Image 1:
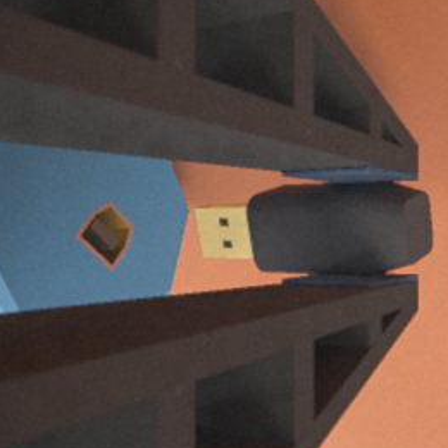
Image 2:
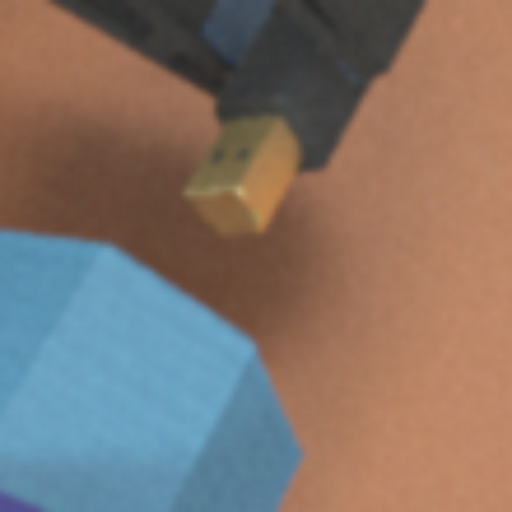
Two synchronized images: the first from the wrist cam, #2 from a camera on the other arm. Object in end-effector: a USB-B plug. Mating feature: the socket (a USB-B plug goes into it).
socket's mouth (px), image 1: (108, 233)
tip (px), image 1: (213, 227)
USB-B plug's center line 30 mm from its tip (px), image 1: (376, 227)
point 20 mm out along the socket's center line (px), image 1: (191, 234)
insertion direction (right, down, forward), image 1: [-0.88, 0.00, 0.47]
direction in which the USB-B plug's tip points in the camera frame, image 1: [-0.88, 0.00, 0.47]
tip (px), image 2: (226, 213)
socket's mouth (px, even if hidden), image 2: (135, 366)
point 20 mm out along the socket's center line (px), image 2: (213, 230)
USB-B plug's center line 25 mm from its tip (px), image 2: (311, 63)
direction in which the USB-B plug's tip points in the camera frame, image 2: [-0.40, 0.75, -0.52]
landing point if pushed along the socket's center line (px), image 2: (134, 373)
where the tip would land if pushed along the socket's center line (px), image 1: (112, 227)

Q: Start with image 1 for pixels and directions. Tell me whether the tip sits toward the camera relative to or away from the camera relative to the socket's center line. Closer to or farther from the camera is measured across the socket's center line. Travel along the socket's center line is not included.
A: away

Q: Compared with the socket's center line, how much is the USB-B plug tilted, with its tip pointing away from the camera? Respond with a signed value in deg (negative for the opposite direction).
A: 0

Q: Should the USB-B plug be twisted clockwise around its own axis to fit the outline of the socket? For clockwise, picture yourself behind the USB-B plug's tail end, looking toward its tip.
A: no

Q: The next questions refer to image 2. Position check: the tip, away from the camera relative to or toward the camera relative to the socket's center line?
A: away

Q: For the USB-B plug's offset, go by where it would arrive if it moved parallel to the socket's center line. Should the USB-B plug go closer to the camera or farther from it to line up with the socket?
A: Closer

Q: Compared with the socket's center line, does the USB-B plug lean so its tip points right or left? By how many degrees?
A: 0°
